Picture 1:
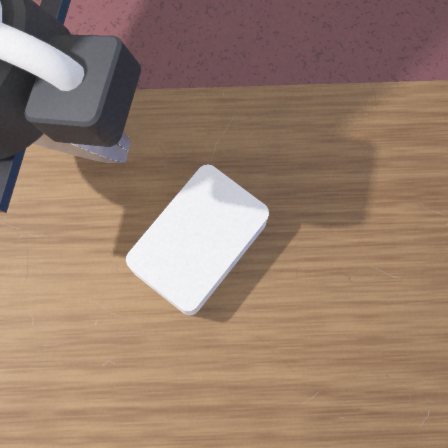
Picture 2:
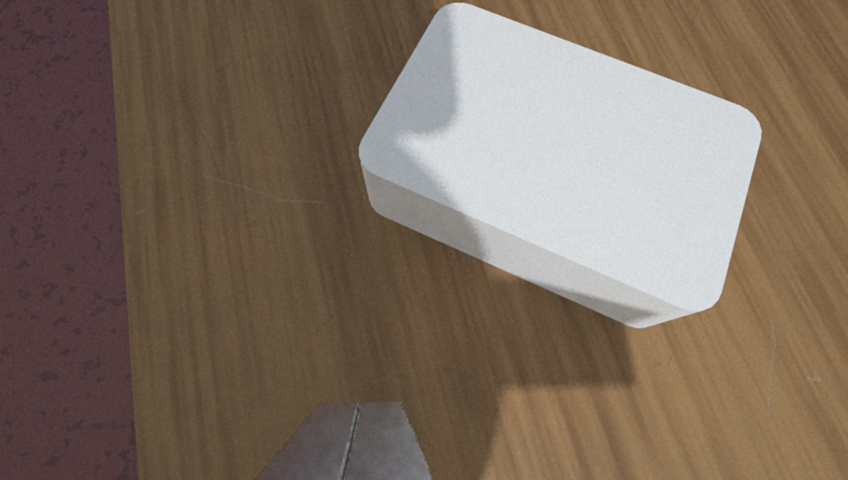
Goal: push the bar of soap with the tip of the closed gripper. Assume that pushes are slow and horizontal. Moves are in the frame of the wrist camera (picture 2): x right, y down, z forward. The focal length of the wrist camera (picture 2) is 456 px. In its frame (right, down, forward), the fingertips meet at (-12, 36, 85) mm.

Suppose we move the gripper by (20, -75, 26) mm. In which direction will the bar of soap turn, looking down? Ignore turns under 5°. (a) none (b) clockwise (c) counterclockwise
b
